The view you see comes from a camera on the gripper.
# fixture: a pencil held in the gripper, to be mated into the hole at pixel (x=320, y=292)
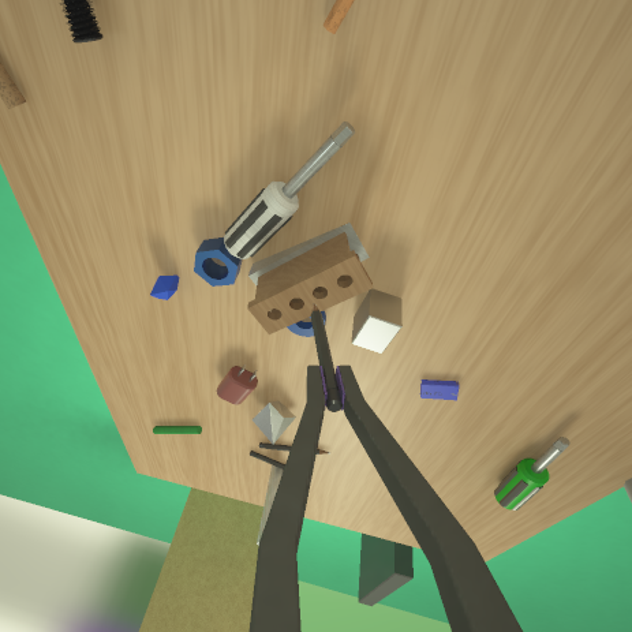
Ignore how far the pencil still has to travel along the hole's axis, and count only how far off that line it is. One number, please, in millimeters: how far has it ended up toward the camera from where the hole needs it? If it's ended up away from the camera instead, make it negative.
-5.9 mm

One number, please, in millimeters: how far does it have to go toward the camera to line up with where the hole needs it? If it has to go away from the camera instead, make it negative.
+5.9 mm

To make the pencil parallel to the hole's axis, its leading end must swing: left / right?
right

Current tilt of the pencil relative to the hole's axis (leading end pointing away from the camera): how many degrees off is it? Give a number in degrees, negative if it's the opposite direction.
7

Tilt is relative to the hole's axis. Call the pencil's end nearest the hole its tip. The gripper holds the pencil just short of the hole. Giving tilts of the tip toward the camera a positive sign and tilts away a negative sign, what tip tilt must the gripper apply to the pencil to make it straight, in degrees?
+7°
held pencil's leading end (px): (314, 303)
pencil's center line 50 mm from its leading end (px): (323, 350)
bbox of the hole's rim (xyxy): [312, 286, 327, 299]
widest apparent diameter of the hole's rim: 15 px
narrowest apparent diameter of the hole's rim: 12 px
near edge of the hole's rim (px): (319, 286)
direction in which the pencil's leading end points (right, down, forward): [0.00, -0.50, 0.87]
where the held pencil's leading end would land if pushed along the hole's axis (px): (313, 300)
